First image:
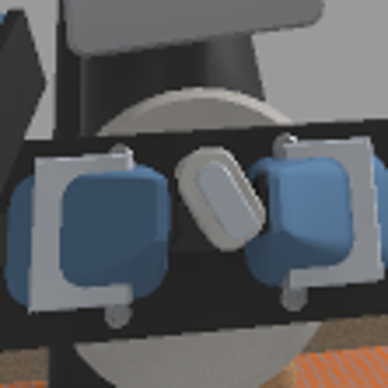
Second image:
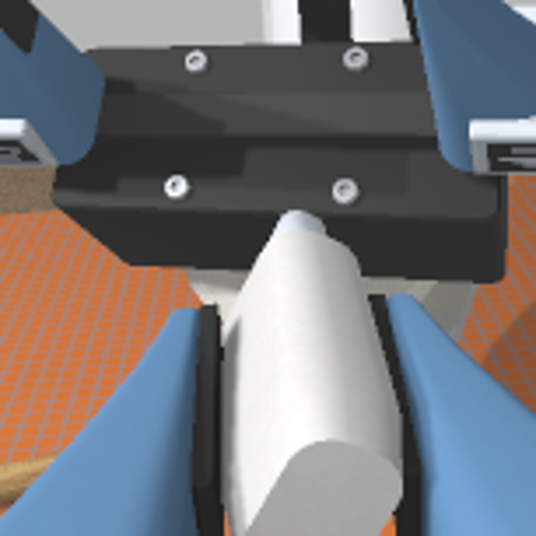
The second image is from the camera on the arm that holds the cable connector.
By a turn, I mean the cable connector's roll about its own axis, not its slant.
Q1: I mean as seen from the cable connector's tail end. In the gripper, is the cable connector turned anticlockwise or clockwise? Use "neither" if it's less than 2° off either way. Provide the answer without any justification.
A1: Clockwise
